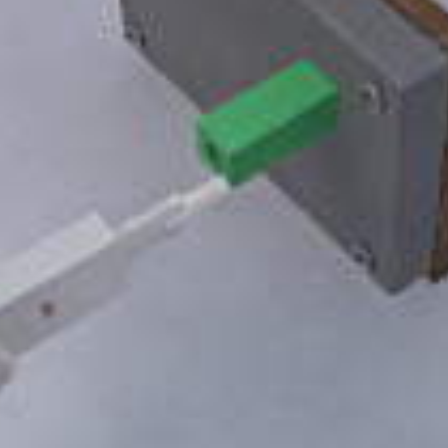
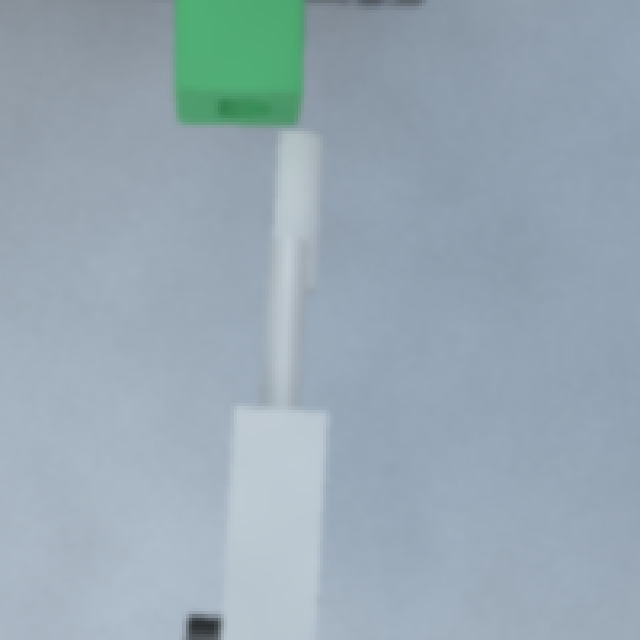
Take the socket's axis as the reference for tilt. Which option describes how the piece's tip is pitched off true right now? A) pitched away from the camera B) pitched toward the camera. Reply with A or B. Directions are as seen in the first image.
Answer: B
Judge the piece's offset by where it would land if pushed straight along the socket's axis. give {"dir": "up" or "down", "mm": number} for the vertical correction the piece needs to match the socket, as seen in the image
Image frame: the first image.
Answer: {"dir": "up", "mm": 5}
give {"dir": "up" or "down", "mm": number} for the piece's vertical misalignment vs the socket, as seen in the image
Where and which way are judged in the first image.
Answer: {"dir": "down", "mm": 5}
